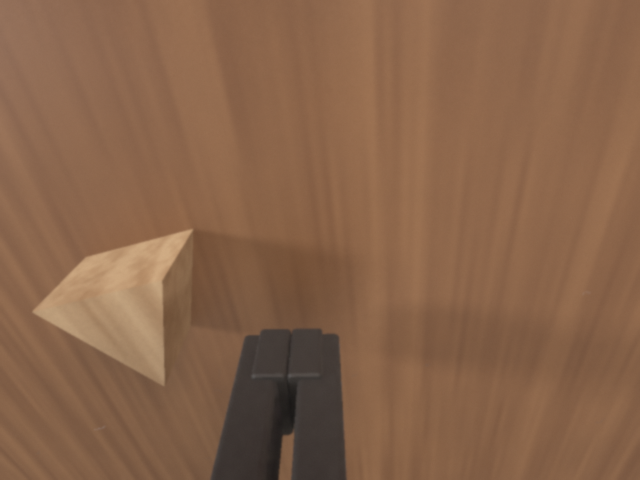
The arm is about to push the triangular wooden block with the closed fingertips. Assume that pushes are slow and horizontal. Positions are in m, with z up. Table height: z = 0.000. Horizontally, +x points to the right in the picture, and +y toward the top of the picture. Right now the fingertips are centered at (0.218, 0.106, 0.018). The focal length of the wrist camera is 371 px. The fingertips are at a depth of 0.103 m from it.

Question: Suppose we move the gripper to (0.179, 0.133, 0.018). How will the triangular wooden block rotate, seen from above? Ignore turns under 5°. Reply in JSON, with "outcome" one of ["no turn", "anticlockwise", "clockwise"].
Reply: {"outcome": "anticlockwise"}
